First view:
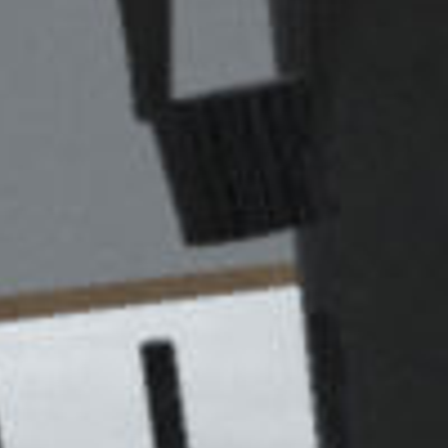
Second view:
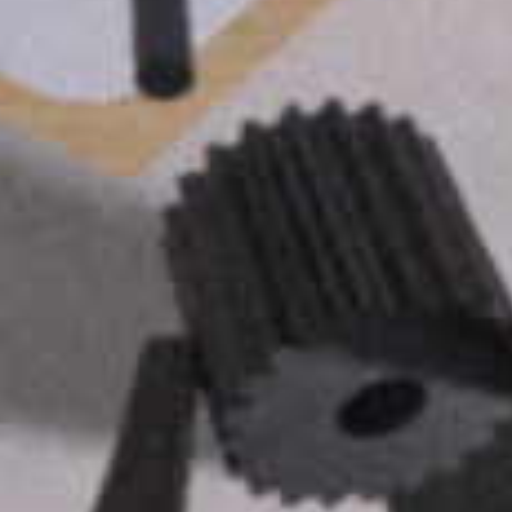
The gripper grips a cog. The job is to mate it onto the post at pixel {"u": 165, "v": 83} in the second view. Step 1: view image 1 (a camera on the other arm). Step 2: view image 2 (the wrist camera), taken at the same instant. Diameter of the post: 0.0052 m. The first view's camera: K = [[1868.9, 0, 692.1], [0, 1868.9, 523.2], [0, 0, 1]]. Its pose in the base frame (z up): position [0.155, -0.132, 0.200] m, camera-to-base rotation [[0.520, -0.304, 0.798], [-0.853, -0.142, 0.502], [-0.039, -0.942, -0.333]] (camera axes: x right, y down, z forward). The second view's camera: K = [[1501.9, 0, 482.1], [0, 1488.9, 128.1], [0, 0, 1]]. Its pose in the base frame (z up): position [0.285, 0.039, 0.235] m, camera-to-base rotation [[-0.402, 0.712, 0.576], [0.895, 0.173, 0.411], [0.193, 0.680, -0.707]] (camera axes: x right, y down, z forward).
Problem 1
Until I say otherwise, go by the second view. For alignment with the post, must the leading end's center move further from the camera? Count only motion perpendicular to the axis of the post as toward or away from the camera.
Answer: No
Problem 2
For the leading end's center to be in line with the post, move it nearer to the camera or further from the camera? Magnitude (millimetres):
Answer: 4.5 mm nearer
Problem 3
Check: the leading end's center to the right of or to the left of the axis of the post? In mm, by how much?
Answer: 10.5 mm right
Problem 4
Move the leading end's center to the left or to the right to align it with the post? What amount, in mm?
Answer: 10.5 mm left
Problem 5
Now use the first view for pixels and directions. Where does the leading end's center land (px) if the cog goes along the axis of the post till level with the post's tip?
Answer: [271, 305]
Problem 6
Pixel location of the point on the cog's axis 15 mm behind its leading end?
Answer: [236, 132]
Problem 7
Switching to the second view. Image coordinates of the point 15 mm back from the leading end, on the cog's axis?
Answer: [357, 343]
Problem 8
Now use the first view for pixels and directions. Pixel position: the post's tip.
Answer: [324, 312]
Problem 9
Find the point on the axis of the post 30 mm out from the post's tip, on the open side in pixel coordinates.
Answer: [303, 116]
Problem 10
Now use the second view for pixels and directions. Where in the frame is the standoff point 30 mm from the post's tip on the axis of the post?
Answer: [183, 358]
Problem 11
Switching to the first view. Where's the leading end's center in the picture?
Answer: [262, 228]
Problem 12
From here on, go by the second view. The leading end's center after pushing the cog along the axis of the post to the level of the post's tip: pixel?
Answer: [290, 109]
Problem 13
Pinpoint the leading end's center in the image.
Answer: [305, 209]
